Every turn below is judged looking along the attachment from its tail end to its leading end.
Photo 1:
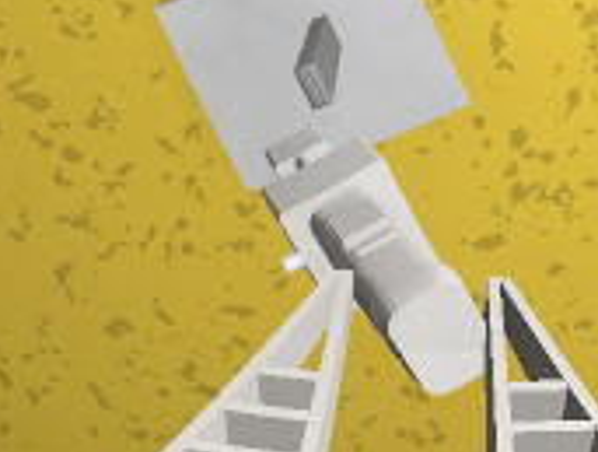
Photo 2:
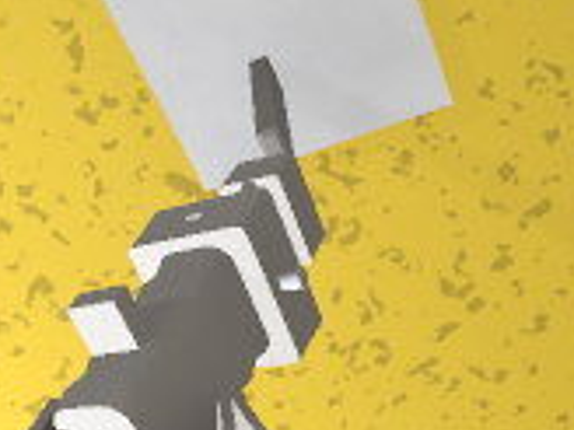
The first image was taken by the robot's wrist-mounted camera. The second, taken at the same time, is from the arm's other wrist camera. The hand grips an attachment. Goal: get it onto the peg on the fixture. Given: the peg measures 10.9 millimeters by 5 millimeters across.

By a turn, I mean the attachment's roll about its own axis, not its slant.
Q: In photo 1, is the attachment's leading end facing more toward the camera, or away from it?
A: away
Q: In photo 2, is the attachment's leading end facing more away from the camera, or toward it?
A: away
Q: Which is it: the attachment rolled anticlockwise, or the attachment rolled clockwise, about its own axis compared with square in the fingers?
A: anticlockwise
